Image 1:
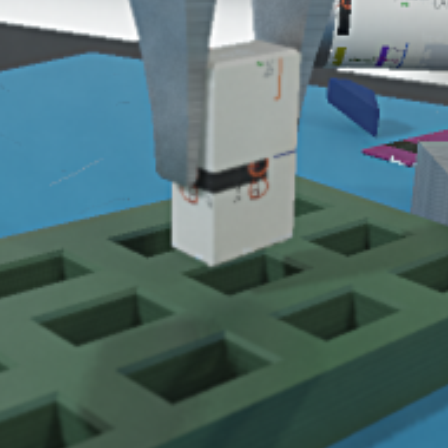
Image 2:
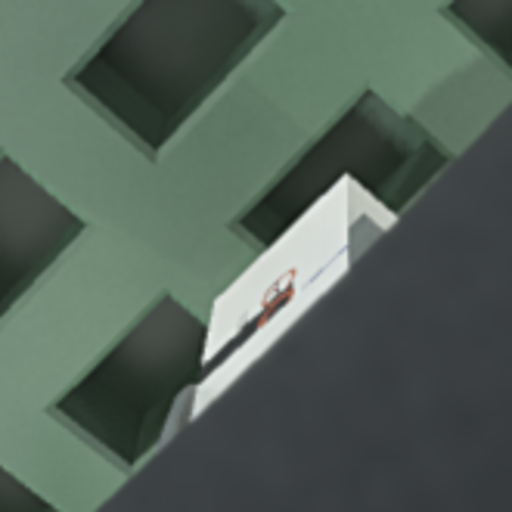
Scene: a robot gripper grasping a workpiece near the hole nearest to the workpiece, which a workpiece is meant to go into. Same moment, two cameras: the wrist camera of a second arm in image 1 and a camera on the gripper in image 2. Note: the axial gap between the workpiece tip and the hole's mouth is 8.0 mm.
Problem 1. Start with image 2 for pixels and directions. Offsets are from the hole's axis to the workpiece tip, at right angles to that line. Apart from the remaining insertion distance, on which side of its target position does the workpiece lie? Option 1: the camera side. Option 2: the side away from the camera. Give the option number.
2
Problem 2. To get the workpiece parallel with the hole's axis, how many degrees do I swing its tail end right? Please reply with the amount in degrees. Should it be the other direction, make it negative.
1
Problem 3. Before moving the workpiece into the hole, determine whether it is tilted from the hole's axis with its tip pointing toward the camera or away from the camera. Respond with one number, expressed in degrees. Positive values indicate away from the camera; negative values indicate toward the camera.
-3
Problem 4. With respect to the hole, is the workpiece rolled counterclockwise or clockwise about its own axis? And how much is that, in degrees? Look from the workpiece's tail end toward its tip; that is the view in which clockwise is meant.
0°
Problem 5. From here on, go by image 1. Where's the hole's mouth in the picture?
(248, 270)
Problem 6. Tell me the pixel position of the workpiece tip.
(233, 245)
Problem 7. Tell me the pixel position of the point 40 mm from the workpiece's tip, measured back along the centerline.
(236, 53)
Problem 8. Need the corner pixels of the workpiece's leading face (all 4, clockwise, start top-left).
(178, 250), (251, 225), (286, 240), (213, 266)
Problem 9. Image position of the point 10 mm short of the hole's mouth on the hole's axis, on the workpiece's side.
(250, 227)
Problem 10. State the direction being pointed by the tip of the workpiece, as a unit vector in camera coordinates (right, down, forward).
[-0.04, 0.90, 0.43]
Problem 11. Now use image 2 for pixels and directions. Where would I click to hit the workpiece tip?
(318, 269)
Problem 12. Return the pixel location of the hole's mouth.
(343, 195)
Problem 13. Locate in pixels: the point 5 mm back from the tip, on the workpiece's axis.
(318, 288)
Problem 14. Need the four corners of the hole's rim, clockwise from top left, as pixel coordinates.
(370, 90), (450, 163), (317, 293), (237, 225)
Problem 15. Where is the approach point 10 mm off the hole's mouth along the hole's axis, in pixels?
(345, 224)
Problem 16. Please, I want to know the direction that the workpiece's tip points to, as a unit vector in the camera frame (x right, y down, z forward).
[0.03, -0.24, 0.97]
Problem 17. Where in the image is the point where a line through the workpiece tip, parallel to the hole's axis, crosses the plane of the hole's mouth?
(318, 243)
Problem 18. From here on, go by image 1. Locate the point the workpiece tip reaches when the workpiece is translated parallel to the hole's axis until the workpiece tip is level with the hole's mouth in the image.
(232, 280)
